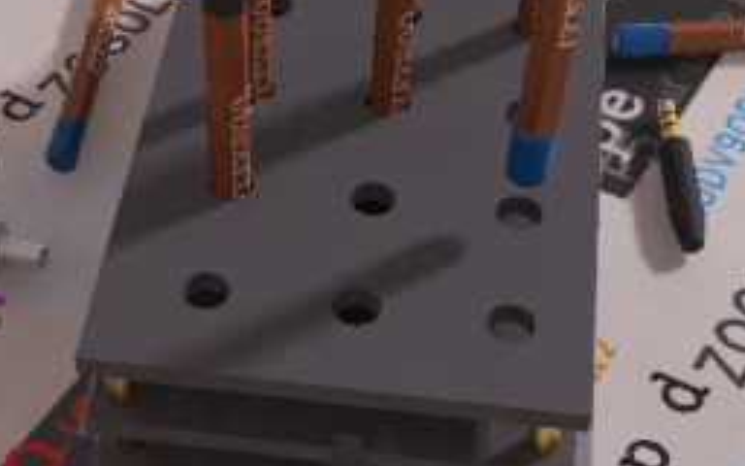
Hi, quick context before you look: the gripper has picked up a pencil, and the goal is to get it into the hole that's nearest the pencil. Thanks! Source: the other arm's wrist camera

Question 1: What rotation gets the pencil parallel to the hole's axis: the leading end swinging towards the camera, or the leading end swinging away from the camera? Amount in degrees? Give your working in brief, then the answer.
If it were straight, the pencil would be seen about 47° from end-on
It's seen about 47° from end-on
Its back end leans 47 - 47 = 0°
Final answer: 0 degrees

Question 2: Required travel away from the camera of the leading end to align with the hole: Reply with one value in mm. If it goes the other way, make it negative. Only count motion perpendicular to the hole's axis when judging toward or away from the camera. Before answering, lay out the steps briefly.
Leading end at (526, 176), hole at (518, 213)
Gap along the axis ≈ 8.3 mm
Pushed straight in, it lands at (518, 213)
Its miss has a component of 0.3 px towards the camera
Scale that way ≈ 4.27 px/mm
Offset = 0.3 / 4.27 = 0.1 mm
Final answer: +0.1
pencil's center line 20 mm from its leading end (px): (544, 79)
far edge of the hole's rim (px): (522, 196)
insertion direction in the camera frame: [0.03, 0.58, 0.82]
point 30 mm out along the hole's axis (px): (546, 70)
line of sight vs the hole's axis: 46 degrees
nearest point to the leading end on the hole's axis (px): (526, 176)
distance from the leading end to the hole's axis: 0.1 mm
